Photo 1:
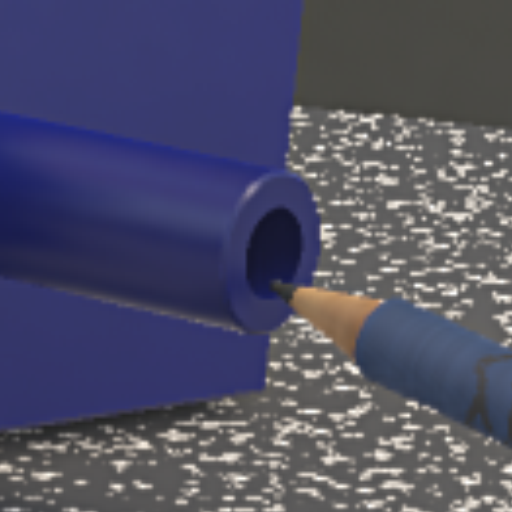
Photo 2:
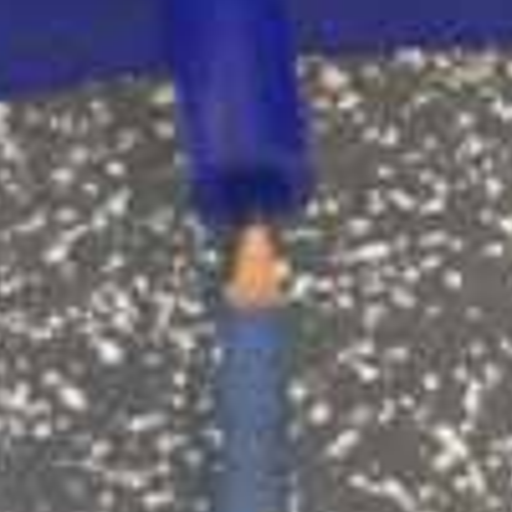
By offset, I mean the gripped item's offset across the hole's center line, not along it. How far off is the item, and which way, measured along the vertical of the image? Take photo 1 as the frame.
3 mm toward the bottom

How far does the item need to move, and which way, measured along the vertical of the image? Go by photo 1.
3 mm toward the top

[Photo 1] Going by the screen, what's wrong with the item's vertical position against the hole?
It's low

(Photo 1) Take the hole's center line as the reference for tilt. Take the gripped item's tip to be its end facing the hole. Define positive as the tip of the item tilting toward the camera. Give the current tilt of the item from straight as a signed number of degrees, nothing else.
-6

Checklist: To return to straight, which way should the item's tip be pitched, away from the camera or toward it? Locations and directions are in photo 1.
The tip should be pitched 6° toward the camera.

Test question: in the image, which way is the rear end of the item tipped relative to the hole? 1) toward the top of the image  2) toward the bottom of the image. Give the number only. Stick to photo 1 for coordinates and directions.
2

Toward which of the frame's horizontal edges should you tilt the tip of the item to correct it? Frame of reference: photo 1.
Toward the bottom edge
